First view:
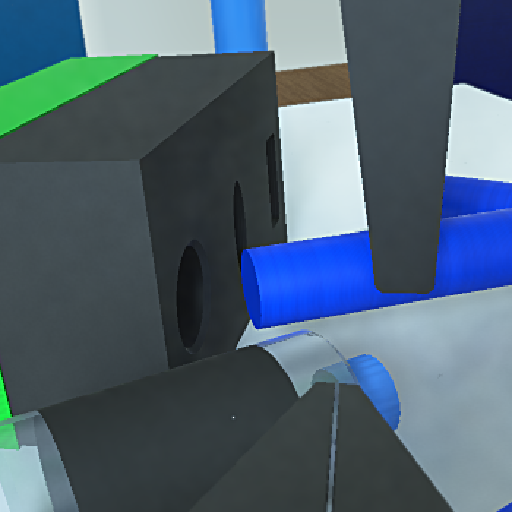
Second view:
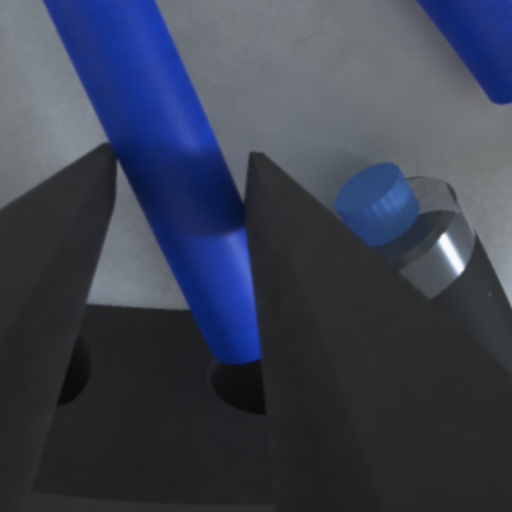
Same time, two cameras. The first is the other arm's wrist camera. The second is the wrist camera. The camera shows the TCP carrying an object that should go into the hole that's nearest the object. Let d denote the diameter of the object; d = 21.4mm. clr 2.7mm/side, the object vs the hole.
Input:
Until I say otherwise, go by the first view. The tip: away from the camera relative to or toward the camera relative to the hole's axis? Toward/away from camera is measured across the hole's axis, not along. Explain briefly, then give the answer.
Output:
The first view: tip at [250, 289], hole at [194, 297]
The second view: tip at [250, 334], hole at [263, 377]
Let g be the gap along the axis, d the offset away from the first view's camera, and s the offset downward in the first view
s ≈ -2.2 mm
In the first view it looks 14.7 mm out along the axis: 0.95 g + 0.3 d = 14.7
In the second view it looks -4.9 mm across the axis (right is positive): -0.98 d + 0.18 s = -4.9
Solving: g = 14.0 mm, d = 4.6 mm
Answer: Away
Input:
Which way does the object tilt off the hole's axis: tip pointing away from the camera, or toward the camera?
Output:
Toward
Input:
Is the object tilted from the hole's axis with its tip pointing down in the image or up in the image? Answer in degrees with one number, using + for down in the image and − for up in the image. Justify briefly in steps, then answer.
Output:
Tip at [250, 289]
50 mm back along its center line: [426, 260]
If it were straight, that would be at [445, 292]
The difference has a component of 33.8 px up in the image
At about 3.81 px/mm, that's 33.8 / 3.81 = 8.9 mm
Its back end leans asin(8.9 / 50) = 10° that way, so its tip points down in the image
Answer: 10
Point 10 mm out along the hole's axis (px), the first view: [231, 297]
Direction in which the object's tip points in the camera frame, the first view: [-0.97, 0.17, -0.20]
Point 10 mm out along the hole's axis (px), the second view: [268, 347]
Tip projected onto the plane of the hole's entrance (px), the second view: [243, 377]
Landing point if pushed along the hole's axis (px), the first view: [200, 288]
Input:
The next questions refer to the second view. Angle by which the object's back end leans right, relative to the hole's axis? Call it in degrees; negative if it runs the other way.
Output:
-26
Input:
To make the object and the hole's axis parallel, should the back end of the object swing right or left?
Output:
Right
